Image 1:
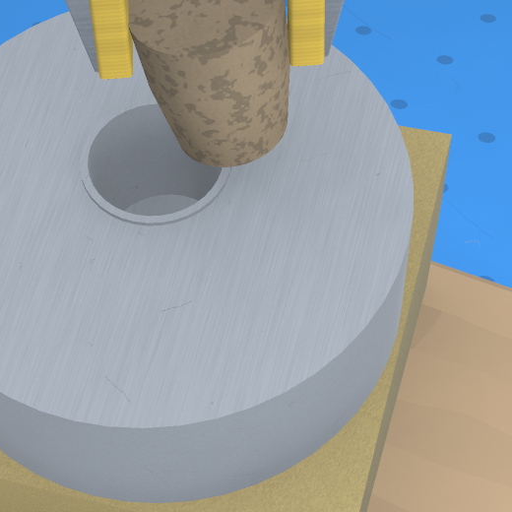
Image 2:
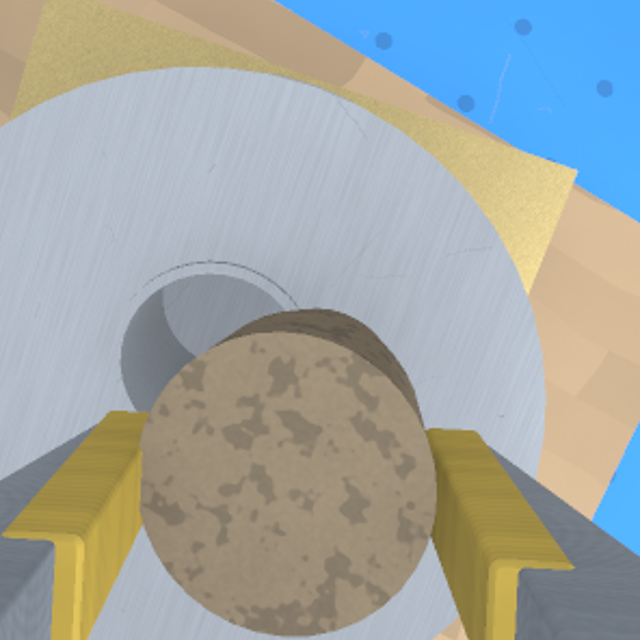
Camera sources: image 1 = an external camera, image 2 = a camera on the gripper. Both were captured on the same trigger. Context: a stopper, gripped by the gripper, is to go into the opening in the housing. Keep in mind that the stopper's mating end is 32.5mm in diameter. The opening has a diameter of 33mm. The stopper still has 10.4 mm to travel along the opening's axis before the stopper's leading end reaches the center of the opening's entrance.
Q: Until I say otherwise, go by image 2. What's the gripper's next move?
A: Tilt the stopper's tail end 8 degrees to the right and 6 degrees away from the viewer, pivoting on its leading end. Shift the stopper 19 mm to the left and 3 mm away from the viewer. Then push it straight in.
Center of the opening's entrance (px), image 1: [155, 158]
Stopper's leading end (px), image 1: [231, 125]
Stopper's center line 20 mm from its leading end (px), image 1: [218, 64]
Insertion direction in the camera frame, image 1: [0.14, 0.47, 0.87]
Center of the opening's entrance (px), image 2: [212, 363]
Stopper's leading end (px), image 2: [318, 387]
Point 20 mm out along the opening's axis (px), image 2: [195, 412]
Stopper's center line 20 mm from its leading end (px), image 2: [303, 426]
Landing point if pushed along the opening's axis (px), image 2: [317, 364]
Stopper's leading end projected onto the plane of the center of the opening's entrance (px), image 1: [233, 150]
